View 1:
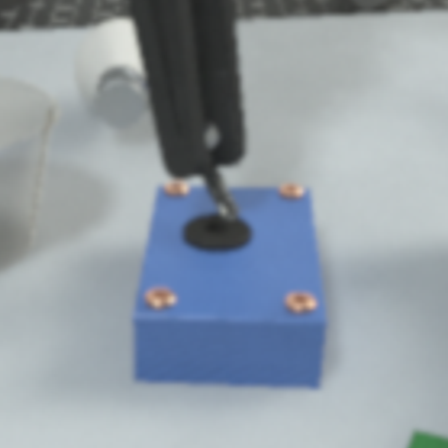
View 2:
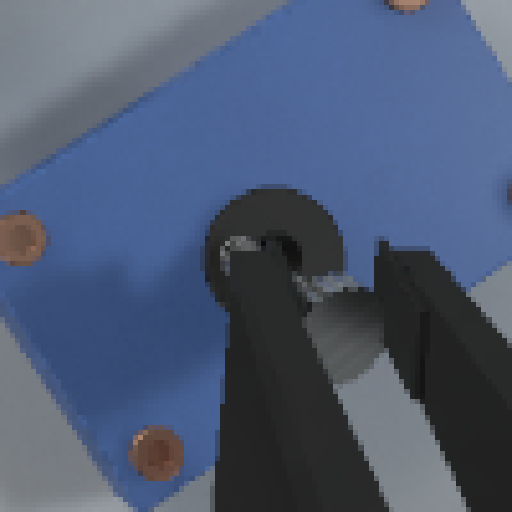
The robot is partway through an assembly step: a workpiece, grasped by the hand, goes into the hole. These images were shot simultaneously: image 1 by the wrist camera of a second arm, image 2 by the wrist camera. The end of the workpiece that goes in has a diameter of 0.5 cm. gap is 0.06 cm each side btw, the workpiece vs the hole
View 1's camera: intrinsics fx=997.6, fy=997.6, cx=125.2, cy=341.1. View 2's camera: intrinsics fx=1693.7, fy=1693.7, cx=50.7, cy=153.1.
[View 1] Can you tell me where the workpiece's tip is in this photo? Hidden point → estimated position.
(231, 215)

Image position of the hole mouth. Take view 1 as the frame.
(217, 227)

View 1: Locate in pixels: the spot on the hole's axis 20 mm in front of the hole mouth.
(219, 150)

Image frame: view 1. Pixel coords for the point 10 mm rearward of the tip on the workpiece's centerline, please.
(213, 181)

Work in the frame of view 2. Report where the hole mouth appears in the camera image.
(277, 258)

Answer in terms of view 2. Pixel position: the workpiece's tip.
(236, 254)

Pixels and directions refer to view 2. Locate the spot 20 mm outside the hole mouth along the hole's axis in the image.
(329, 261)

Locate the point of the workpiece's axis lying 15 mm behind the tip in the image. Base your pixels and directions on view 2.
(303, 306)

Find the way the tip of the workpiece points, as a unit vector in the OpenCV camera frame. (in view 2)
[-0.40, -0.33, 0.86]

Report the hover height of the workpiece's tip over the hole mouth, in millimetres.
1.5

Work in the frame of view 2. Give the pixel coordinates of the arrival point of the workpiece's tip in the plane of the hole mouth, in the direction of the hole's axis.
(233, 254)

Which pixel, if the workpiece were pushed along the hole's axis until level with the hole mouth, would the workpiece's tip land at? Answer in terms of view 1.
(231, 220)

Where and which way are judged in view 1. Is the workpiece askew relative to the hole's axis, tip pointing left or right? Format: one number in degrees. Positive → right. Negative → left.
27

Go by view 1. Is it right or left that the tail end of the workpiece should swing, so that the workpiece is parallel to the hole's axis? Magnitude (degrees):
27 degrees right

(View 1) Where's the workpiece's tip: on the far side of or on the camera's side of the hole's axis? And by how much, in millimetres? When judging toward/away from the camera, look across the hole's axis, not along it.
4.2 mm to the far side

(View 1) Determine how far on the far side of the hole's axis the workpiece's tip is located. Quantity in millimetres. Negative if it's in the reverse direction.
4.2

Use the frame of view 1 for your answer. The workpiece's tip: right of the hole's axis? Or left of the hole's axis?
right

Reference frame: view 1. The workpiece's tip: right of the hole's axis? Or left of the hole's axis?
right

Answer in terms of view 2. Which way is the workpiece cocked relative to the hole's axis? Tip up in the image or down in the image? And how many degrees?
21 degrees up

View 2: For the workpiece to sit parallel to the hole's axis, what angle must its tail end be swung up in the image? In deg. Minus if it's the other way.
21
